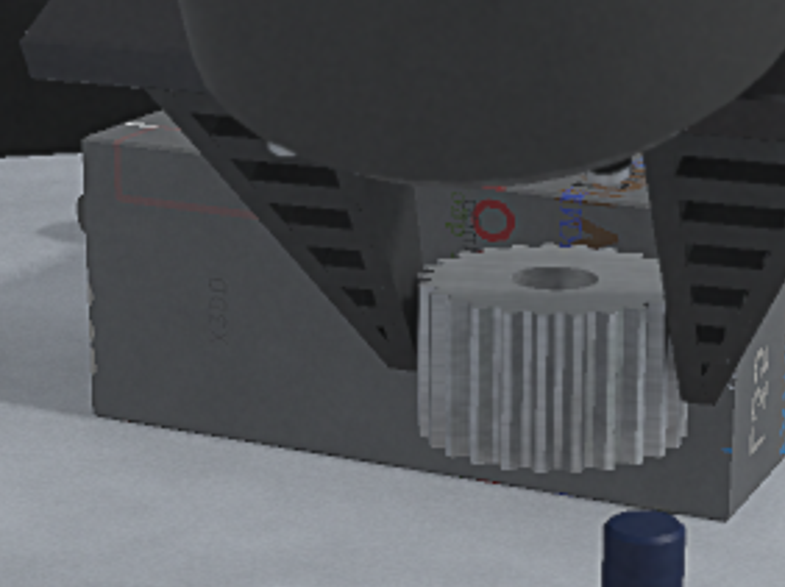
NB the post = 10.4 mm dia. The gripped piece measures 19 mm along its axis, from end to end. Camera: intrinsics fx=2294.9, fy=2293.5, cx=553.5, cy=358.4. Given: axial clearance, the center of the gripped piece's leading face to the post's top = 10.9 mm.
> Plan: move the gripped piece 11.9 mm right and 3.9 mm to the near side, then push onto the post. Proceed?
Yes. It's already straight, so go ahead.
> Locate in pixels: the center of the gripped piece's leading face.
(552, 427)
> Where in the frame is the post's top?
(644, 523)
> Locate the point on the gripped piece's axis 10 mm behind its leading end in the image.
(553, 350)
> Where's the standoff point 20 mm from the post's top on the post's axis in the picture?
(650, 370)
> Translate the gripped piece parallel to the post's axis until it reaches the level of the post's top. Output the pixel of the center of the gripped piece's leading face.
(550, 508)
